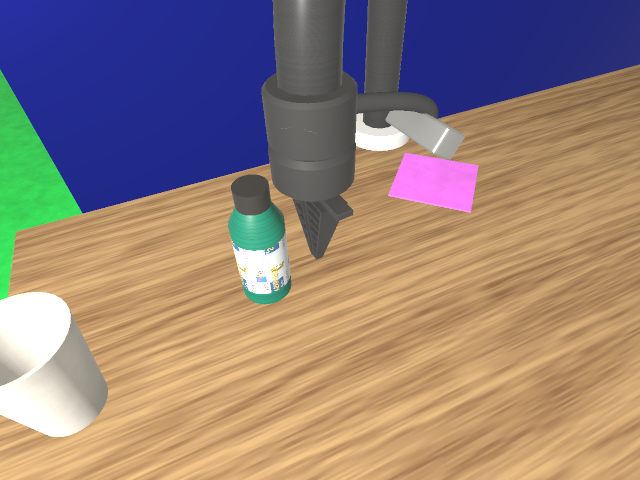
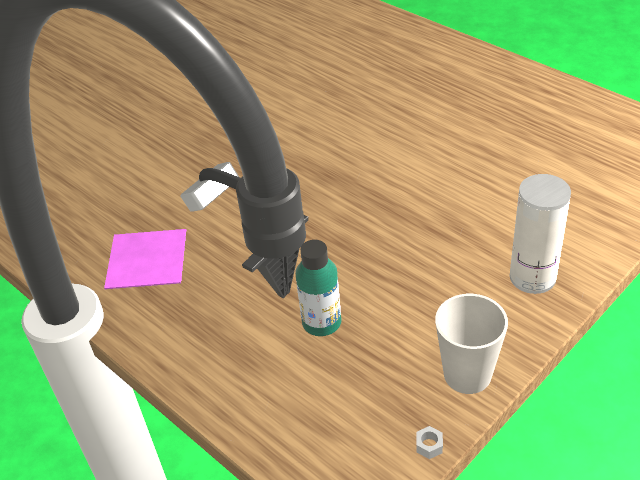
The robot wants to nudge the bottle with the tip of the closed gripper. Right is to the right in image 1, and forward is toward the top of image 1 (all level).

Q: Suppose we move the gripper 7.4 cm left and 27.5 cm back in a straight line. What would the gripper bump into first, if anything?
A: The bottle
